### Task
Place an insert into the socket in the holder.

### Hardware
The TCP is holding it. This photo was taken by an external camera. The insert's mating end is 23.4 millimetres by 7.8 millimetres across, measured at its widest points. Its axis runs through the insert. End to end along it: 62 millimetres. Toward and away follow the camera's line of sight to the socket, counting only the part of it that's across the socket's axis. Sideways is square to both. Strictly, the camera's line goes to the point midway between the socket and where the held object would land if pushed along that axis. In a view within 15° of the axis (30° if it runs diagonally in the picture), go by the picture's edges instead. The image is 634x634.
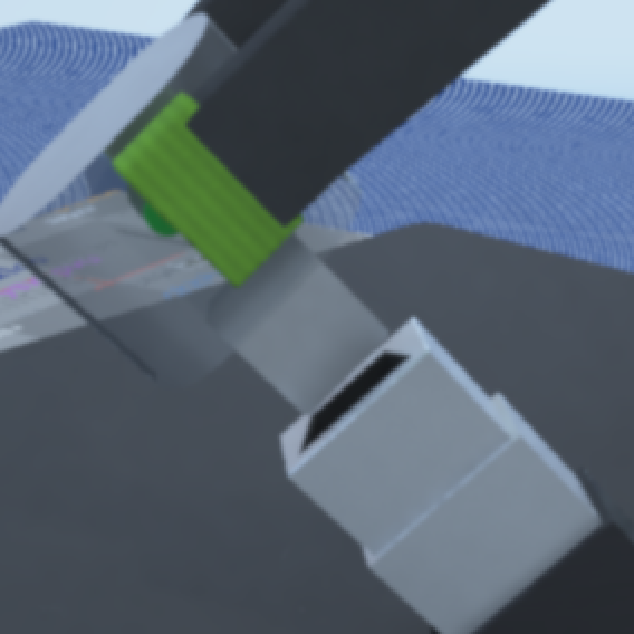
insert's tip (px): (344, 370)
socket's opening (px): (350, 394)
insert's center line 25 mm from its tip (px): (252, 279)
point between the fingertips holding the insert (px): (151, 201)
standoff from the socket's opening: 2.8 mm
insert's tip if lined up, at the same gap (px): (341, 385)
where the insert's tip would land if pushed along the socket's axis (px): (354, 380)
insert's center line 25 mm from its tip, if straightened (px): (252, 278)

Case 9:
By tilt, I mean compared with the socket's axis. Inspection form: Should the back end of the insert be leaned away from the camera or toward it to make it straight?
The back end should be leaned 2° away from the camera.

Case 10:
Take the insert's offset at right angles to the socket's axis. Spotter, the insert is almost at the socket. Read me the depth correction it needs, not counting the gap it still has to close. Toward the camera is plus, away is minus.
+4.5 mm

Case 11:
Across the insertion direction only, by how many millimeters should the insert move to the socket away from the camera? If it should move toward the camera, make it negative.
-4.5 mm

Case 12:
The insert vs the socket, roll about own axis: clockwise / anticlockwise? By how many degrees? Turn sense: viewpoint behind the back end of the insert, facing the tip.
anticlockwise, 9°
